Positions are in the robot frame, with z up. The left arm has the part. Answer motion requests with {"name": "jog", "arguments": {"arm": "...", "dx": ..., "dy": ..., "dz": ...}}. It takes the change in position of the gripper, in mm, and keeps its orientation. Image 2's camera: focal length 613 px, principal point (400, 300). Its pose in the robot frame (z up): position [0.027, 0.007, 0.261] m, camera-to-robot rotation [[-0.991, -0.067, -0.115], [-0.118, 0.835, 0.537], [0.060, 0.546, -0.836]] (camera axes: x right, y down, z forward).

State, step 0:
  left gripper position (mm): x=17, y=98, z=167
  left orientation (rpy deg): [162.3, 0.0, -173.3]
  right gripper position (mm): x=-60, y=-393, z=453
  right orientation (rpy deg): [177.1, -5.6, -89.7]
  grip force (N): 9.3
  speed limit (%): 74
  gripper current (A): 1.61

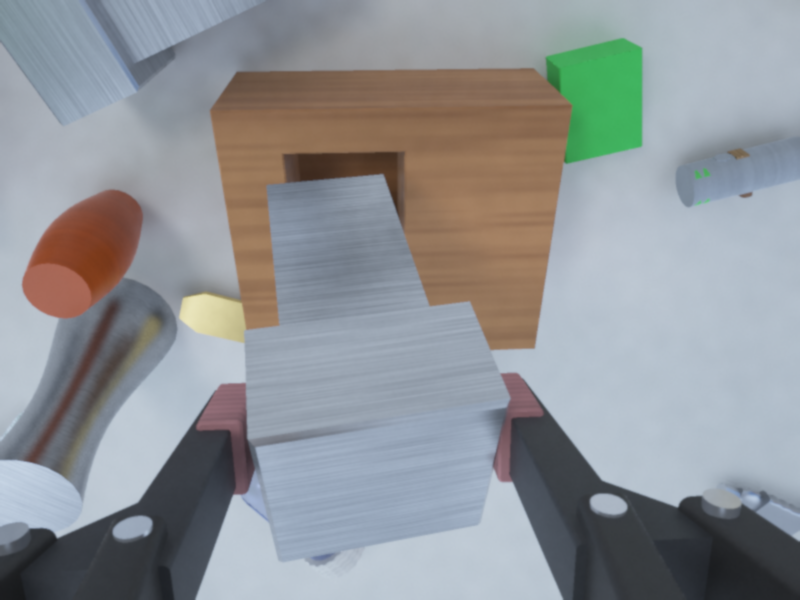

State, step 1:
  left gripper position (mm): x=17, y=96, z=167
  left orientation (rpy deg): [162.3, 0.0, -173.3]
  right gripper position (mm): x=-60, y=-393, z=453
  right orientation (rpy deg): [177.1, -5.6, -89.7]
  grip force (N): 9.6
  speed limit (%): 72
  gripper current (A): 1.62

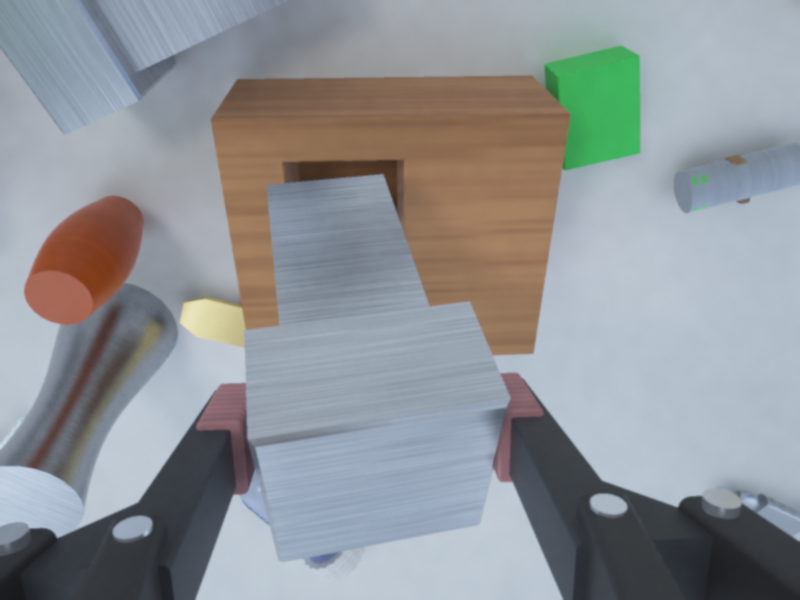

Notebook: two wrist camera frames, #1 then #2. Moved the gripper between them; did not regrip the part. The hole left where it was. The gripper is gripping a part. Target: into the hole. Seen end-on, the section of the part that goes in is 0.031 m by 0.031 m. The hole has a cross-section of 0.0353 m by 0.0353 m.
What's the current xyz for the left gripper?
x=17, y=96, z=167
